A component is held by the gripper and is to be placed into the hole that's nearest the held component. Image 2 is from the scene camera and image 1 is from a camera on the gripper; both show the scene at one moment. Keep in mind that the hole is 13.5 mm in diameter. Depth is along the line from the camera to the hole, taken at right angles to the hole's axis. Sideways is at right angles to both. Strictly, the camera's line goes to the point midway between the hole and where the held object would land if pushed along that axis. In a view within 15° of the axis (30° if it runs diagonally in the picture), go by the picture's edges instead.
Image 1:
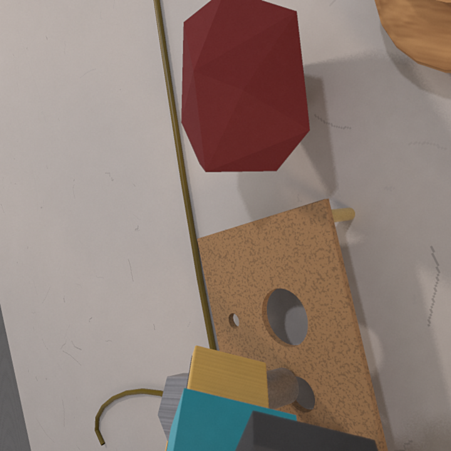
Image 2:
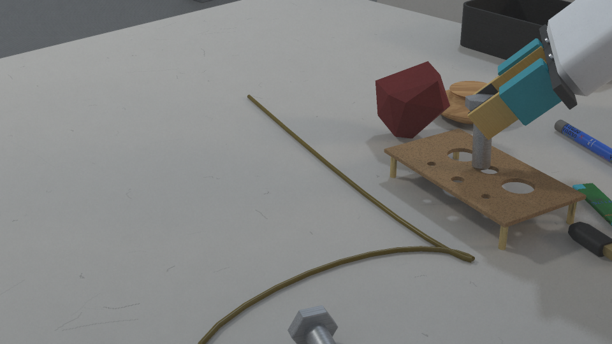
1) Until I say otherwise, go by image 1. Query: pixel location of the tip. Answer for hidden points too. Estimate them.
[287, 384]
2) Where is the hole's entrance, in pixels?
[300, 394]
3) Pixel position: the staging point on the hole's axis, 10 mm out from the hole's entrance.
[283, 404]
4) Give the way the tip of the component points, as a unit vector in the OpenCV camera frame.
[0.71, 0.08, 0.70]
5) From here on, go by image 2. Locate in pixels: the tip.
[481, 168]
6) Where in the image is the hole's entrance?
[489, 169]
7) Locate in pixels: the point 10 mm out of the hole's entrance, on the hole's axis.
[490, 157]
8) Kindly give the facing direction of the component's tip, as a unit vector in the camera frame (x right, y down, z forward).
[0.02, 0.95, 0.30]
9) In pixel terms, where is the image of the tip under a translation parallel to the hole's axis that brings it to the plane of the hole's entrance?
[480, 169]
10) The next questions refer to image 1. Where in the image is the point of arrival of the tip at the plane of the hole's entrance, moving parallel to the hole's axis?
[288, 383]
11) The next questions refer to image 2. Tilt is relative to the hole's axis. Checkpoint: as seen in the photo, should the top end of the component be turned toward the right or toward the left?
right
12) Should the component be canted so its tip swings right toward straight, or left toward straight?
Left
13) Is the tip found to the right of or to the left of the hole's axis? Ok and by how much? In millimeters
Left, 5.9 mm
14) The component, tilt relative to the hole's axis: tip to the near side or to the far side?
Near side
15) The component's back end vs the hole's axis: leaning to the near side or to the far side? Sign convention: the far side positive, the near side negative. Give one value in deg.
8.9
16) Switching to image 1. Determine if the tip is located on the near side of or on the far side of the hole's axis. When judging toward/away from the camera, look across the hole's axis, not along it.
Far side
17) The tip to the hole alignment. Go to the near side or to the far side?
Near side
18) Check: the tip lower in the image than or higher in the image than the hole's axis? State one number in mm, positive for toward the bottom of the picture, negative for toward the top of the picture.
-5.2
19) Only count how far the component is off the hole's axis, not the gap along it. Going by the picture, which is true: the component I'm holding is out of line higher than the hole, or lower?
higher
